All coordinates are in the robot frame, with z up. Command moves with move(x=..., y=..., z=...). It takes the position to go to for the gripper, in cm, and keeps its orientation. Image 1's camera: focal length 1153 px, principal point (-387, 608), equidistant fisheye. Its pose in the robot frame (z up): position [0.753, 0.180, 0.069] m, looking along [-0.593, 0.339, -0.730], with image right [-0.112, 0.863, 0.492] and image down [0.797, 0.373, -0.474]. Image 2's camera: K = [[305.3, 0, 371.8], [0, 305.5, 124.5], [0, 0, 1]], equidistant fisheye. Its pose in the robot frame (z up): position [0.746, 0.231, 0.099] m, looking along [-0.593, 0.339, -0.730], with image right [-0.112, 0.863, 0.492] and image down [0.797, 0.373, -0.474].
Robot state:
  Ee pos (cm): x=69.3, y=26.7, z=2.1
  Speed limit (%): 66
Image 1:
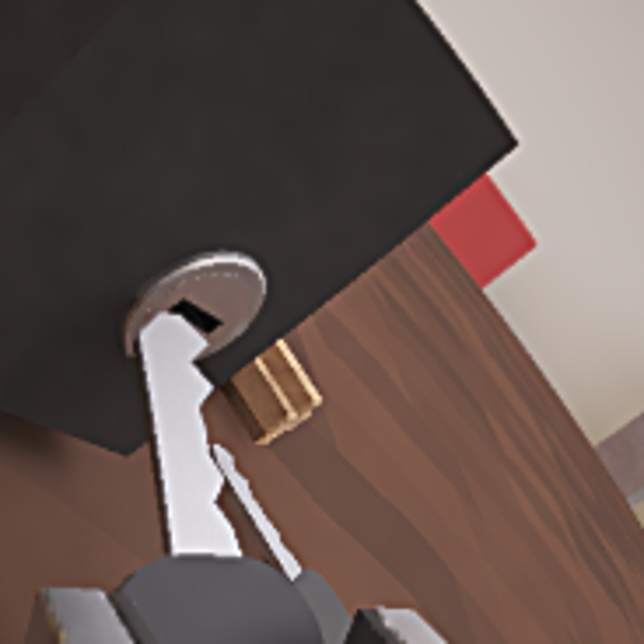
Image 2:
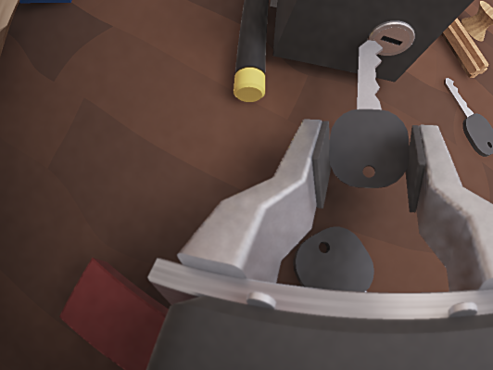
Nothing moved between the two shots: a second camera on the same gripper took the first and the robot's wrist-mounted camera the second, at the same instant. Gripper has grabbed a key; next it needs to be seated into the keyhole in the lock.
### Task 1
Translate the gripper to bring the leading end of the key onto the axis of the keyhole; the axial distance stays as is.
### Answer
move(x=69.0, y=27.7, z=2.1)
